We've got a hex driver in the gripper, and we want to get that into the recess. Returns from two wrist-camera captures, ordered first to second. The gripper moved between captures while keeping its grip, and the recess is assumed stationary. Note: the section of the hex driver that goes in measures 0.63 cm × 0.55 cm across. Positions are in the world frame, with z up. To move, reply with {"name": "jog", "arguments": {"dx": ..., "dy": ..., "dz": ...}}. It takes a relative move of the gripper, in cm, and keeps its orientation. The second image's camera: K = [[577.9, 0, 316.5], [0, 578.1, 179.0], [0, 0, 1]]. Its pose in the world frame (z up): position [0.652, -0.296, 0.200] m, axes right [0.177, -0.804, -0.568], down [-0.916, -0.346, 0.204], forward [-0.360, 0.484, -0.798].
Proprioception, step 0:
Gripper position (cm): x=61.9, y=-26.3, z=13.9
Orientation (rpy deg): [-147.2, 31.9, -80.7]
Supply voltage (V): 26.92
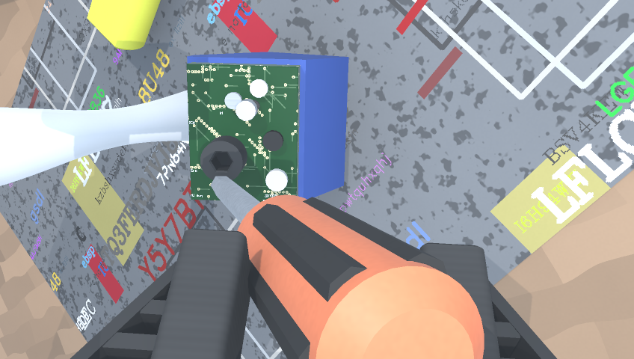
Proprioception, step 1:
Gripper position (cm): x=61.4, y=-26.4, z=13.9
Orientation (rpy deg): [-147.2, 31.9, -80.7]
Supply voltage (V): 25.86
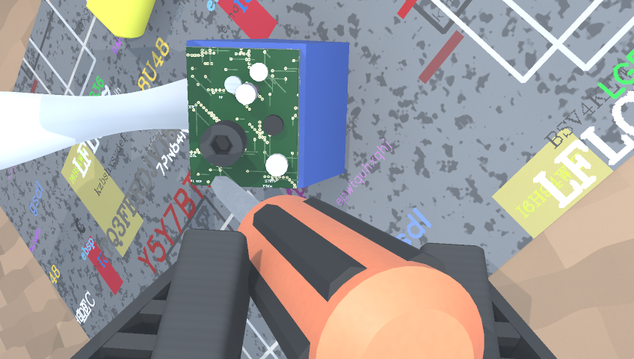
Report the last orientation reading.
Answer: [-147.2, 31.9, -80.7]

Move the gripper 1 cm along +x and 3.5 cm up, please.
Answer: {"name": "jog", "arguments": {"dx": 1.0, "dy": 0.0, "dz": 3.5}}

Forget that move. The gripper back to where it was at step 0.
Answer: {"name": "jog", "arguments": {"dx": 0.5, "dy": 0.1, "dz": 0.0}}
